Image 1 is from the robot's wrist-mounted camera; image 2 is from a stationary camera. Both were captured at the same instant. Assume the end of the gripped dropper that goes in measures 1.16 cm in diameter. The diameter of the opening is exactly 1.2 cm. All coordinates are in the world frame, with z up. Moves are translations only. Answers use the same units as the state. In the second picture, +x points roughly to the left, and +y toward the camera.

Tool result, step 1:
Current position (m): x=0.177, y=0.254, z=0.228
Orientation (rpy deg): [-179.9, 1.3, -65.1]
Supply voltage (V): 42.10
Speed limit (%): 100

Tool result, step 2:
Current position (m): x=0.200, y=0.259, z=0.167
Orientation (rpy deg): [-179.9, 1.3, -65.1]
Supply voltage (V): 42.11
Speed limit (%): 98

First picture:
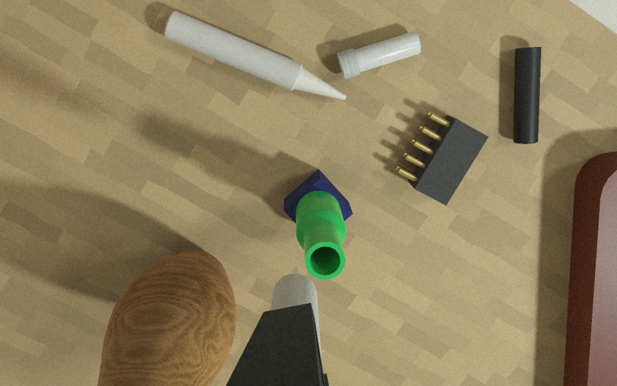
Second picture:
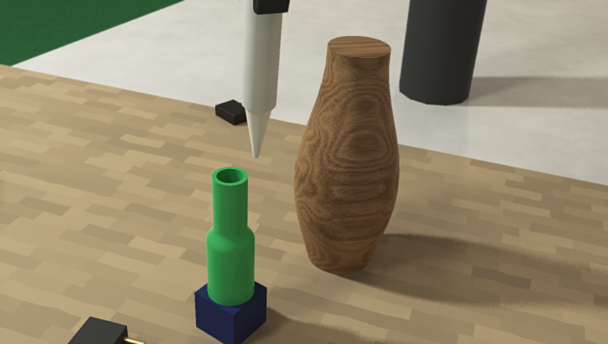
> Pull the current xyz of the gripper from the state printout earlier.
x=0.200, y=0.259, z=0.167
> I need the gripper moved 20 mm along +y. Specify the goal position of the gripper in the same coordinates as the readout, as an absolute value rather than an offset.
x=0.200, y=0.279, z=0.167
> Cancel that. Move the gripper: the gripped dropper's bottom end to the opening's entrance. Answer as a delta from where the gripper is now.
x=0.011, y=0.003, z=-0.009
